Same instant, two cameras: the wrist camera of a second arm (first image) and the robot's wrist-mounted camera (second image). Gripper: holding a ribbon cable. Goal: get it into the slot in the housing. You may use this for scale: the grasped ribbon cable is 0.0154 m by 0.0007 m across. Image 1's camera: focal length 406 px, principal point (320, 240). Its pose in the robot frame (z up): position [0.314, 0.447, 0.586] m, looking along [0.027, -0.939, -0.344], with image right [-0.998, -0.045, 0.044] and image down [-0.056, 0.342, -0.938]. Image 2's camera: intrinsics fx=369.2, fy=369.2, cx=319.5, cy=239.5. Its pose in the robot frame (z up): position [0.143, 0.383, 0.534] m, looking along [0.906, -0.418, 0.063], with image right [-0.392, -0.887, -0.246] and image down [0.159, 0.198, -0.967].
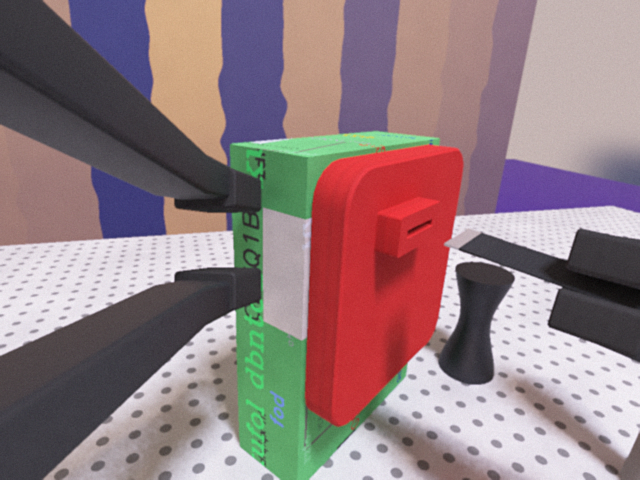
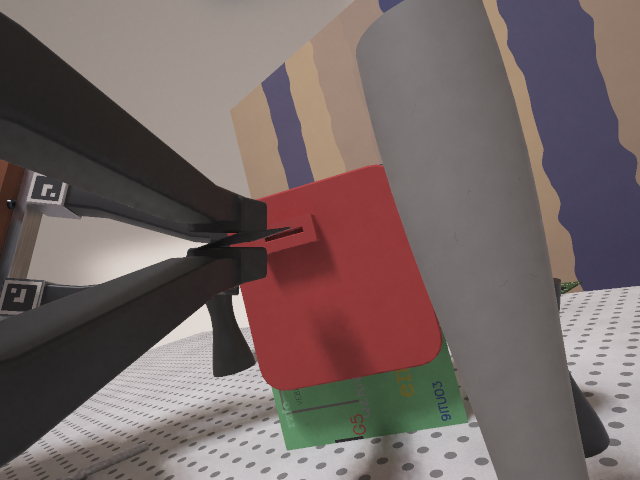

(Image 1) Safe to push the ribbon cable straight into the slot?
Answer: Not yet. Tilt the ribbon cable's tail end 5 degrees up in the image, pivoting on its tip. Turn it 3 degrees clockwise, as seen from its tail end. Then guide it straight in.
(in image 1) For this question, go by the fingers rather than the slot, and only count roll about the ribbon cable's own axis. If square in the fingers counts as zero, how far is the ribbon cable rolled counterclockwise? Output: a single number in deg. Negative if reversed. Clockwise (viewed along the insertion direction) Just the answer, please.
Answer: 18
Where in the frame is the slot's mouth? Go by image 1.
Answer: (420, 227)
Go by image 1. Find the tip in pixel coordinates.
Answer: (456, 236)
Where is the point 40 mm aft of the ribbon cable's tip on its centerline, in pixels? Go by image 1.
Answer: (626, 293)
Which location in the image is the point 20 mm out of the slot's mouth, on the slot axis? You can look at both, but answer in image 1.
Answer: (490, 245)
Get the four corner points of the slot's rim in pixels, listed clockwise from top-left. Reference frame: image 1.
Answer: (408, 231), (433, 218), (432, 225), (407, 238)
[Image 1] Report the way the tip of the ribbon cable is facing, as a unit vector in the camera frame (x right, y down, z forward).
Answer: [-0.74, -0.32, 0.59]
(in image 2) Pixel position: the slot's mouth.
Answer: (283, 234)
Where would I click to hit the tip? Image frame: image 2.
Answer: (275, 233)
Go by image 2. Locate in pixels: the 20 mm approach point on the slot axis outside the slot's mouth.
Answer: (266, 233)
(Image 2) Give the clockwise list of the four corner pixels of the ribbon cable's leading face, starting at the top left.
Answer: (257, 238), (292, 226), (293, 228), (257, 240)
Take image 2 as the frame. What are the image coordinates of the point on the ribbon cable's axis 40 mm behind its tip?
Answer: (224, 240)
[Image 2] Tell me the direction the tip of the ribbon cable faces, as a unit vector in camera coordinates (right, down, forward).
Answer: [0.24, -0.07, 0.97]
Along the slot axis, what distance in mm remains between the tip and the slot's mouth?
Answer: 10.8 mm
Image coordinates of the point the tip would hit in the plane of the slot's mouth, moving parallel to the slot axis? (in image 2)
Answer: (283, 234)
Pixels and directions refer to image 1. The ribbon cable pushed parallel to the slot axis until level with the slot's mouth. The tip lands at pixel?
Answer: (421, 227)
